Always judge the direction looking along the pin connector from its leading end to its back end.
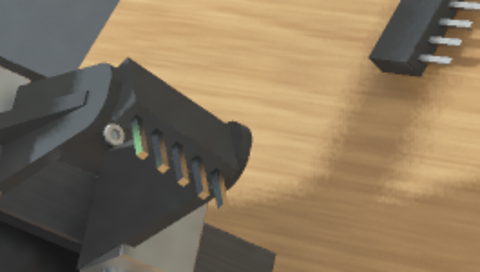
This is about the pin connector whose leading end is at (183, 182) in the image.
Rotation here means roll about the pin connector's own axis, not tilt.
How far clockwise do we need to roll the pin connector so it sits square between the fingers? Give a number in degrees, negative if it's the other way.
-10
